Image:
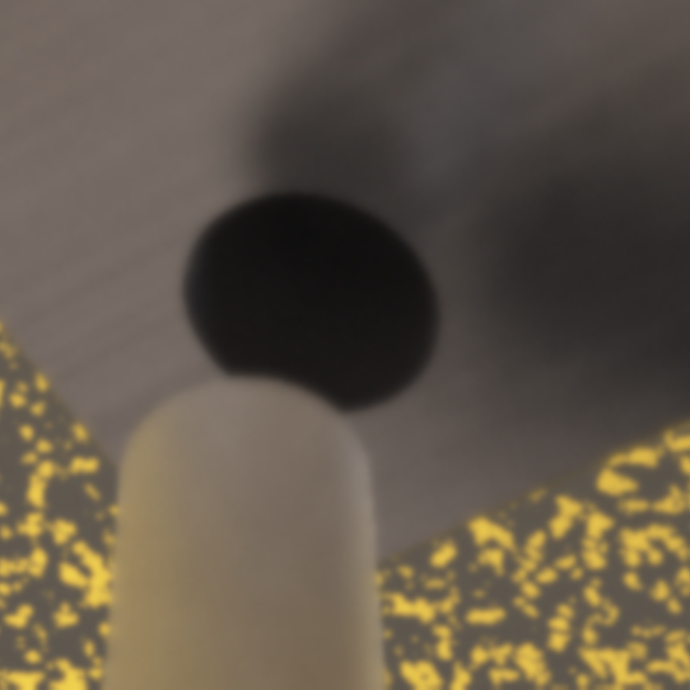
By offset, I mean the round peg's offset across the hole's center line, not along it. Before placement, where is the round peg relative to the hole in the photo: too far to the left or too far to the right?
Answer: It's too far to the left.

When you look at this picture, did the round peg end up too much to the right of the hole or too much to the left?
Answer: left

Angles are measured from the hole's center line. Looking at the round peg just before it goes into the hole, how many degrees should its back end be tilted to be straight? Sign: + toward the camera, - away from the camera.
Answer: -4°

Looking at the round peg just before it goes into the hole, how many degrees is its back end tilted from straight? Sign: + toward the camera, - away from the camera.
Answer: +4°

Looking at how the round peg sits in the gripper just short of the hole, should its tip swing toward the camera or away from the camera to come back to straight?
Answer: Its tip should swing 4° toward the camera.

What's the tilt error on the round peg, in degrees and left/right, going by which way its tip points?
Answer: 11° left

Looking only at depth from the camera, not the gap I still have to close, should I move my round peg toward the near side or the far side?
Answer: Toward the near side.
